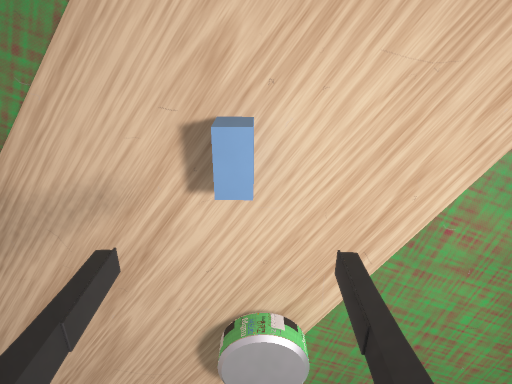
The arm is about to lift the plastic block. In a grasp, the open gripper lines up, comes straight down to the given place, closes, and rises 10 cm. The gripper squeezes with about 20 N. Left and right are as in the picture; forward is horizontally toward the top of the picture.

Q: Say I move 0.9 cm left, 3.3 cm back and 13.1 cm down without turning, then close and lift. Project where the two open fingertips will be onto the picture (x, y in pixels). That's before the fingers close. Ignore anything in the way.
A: [182, 192] and [281, 192]

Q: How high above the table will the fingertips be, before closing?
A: 1.9 cm

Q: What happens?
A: It's held firmly, and lifts cleanly.
